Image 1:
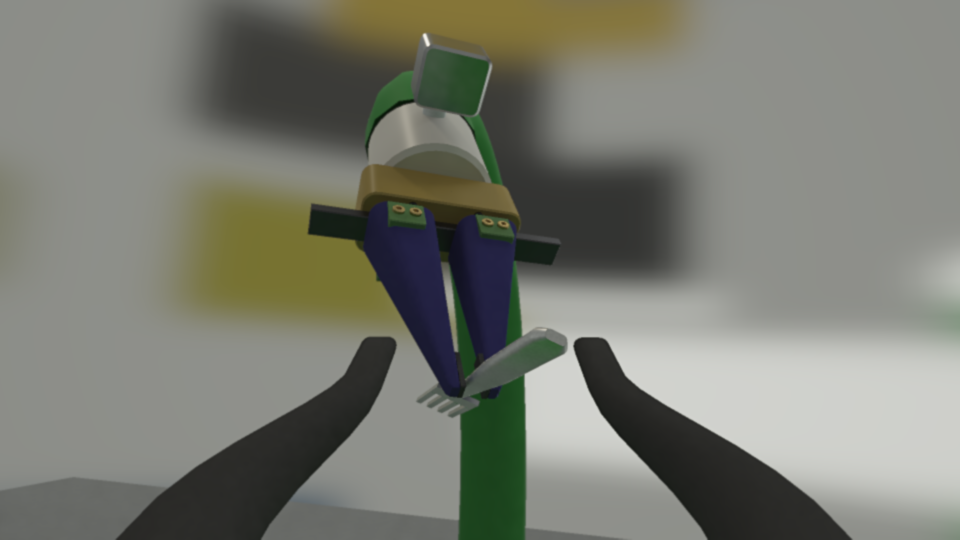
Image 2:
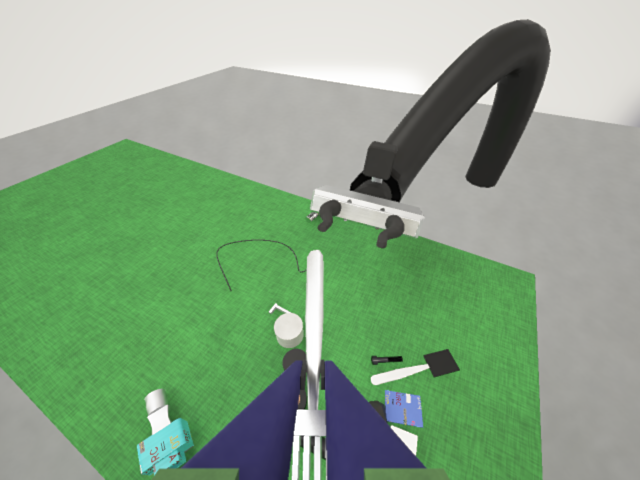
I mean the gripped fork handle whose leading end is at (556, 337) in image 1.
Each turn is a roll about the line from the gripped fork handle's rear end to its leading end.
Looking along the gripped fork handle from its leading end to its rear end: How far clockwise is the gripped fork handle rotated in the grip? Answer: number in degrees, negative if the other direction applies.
21
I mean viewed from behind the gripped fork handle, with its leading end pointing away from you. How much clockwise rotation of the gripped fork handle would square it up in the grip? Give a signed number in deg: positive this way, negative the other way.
21
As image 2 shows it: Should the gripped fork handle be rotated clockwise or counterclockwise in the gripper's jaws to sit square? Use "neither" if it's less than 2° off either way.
clockwise
